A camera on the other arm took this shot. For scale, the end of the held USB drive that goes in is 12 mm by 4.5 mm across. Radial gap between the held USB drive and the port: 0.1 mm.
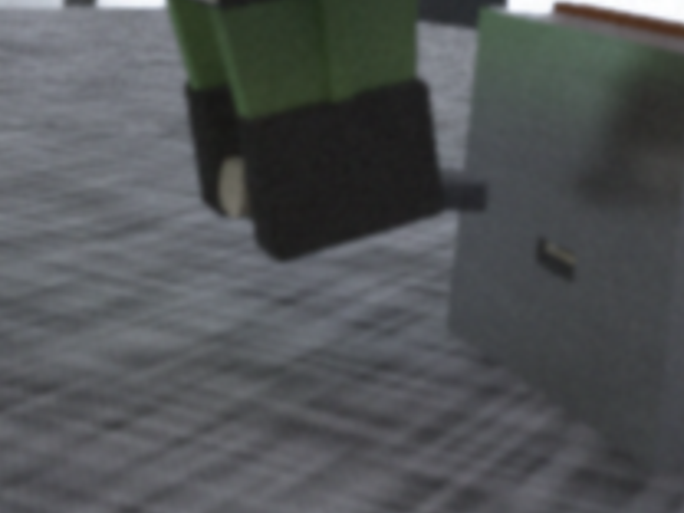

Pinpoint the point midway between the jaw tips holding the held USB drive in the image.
(319, 208)

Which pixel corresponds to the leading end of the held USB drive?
(473, 189)

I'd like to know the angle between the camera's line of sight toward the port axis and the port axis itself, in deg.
59.1°

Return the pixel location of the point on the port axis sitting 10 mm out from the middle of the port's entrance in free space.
(500, 261)

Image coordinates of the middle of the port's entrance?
(555, 259)

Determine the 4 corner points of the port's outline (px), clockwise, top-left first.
(538, 235), (576, 254), (573, 284), (534, 263)

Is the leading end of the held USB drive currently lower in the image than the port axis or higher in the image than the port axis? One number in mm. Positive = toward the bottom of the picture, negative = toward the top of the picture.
-11

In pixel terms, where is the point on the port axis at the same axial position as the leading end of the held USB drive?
(494, 262)

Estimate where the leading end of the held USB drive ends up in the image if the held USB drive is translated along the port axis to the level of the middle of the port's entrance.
(532, 188)

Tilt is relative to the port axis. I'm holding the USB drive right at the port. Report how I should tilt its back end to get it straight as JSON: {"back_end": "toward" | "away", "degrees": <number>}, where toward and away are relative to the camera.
{"back_end": "toward", "degrees": 4.0}

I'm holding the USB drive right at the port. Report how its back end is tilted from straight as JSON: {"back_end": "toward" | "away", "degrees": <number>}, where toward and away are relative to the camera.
{"back_end": "away", "degrees": 4.0}

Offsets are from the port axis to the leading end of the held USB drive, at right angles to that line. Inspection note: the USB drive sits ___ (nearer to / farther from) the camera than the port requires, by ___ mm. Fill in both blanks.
Farther from, 7 mm

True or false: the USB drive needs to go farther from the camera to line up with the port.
False
